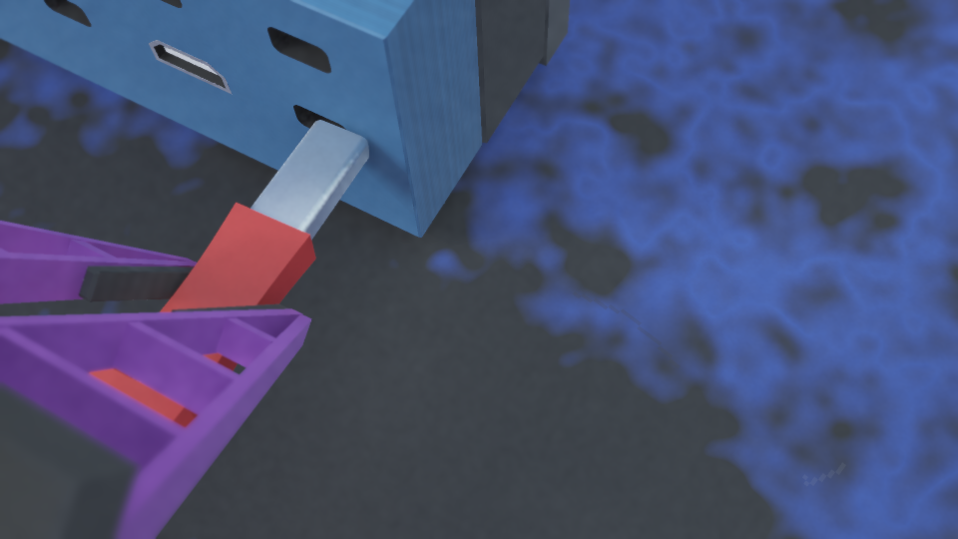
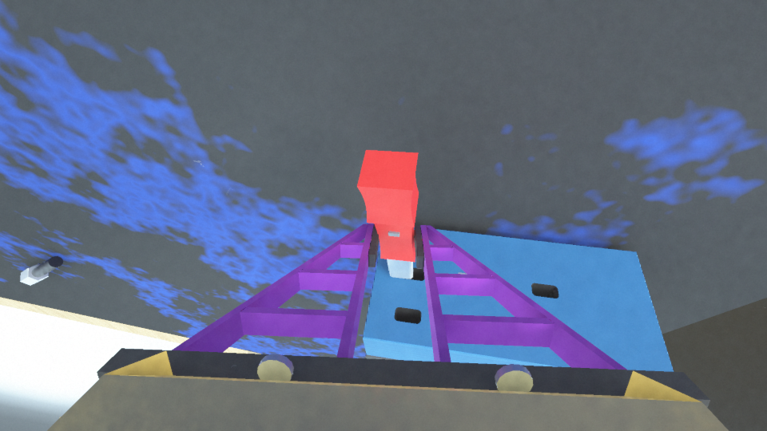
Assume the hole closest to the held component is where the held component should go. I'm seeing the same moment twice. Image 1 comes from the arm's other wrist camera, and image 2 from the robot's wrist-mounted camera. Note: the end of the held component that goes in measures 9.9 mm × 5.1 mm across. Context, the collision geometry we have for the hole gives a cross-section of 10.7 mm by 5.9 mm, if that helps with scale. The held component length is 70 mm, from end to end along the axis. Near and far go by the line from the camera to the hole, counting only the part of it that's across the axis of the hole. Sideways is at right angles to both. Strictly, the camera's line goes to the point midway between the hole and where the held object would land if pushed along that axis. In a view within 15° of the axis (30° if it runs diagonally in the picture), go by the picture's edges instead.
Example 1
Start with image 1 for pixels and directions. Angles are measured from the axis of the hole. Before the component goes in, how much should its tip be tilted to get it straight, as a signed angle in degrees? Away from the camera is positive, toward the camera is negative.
-6°
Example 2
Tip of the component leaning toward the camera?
No
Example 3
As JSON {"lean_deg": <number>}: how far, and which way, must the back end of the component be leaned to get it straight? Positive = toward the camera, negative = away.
{"lean_deg": -6}
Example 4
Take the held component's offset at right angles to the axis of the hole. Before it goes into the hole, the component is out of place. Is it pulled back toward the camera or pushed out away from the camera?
Pulled back
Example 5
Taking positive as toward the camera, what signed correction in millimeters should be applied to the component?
-3.0 mm
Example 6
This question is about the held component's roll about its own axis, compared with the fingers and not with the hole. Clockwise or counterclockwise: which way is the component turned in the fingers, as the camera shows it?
clockwise
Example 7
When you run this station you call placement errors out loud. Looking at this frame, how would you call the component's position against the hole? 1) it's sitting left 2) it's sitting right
2
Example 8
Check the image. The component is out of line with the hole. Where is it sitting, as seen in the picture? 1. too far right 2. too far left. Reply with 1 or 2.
1
